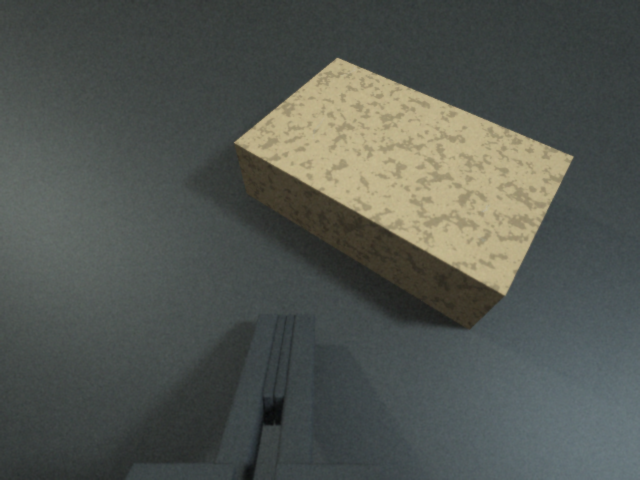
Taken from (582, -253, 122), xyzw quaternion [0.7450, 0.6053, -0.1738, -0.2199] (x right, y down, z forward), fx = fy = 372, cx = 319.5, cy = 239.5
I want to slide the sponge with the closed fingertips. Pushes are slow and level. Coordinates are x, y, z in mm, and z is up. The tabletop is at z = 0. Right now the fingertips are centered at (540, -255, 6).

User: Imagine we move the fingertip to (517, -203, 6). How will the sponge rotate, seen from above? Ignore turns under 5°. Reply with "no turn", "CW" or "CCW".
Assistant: CCW
